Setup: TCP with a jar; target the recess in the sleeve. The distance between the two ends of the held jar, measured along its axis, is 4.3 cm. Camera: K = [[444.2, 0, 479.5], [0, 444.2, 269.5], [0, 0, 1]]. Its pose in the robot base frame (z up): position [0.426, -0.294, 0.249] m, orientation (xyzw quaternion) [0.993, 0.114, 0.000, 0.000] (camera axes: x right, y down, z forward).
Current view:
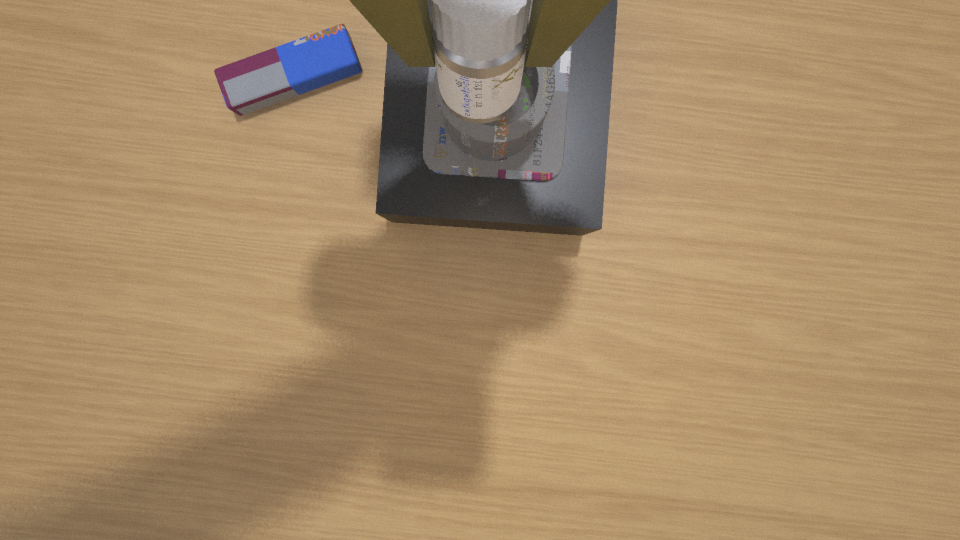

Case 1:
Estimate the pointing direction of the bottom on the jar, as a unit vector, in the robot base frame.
[0.04, -0.19, -0.98]

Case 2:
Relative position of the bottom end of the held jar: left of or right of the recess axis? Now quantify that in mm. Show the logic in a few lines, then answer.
Bottom at (479, 90), recess at (494, 81)
Gap along the axis ≈ 16.2 mm
Pushed straight in, it lands at (479, 108)
Its miss has a component of 13.8 px left
Scale that way ≈ 2.78 px/mm
Offset = 13.8 / 2.78 = 5.0 mm
Final answer: left, 5.0 mm

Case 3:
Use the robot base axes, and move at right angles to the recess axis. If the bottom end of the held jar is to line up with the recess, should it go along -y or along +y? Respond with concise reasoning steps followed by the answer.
Move right ≈ 5.0 mm, along [0.98, 0.19, 0.00]
Move farther from the camera ≈ 9.8 mm, along [-0.19, 0.98, 0.00]
y: 5.0 × 0.19 + 9.8 × 0.98 = 10.6 mm
Final answer: +y

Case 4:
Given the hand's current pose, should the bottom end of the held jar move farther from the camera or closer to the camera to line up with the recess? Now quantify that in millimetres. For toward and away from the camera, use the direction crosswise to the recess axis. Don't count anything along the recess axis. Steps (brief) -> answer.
Bottom at (479, 90), recess at (494, 81)
Gap along the axis ≈ 16.2 mm
Pushed straight in, it lands at (479, 108)
Its miss has a component of 27.2 px closer to the camera
Scale that way ≈ 2.78 px/mm
Offset = 27.2 / 2.78 = 9.8 mm
Final answer: farther, 9.8 mm

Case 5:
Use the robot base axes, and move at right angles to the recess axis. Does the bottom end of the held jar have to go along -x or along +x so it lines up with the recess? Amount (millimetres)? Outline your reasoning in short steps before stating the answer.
Move right ≈ 5.0 mm, along [0.98, 0.19, 0.00]
Move farther from the camera ≈ 9.8 mm, along [-0.19, 0.98, 0.00]
x: 5.0 × 0.98 + 9.8 × -0.19 = 3.0 mm
Final answer: +x, 3.0 mm

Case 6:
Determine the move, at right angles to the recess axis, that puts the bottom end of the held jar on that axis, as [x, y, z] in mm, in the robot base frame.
[3.1, 10.5, 0.0]

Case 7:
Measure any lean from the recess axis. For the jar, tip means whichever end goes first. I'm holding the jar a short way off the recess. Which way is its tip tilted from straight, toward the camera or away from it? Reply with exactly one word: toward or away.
toward

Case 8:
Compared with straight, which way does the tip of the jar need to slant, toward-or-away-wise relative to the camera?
Away from the camera
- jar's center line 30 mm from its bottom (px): (480, 21)
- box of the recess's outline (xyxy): [450, 37, 538, 125]
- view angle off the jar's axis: 33 degrees
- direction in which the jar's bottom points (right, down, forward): [0.00, 0.20, 0.98]
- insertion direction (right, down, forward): [0.00, 0.00, 1.00]
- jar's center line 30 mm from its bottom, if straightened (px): (479, 42)
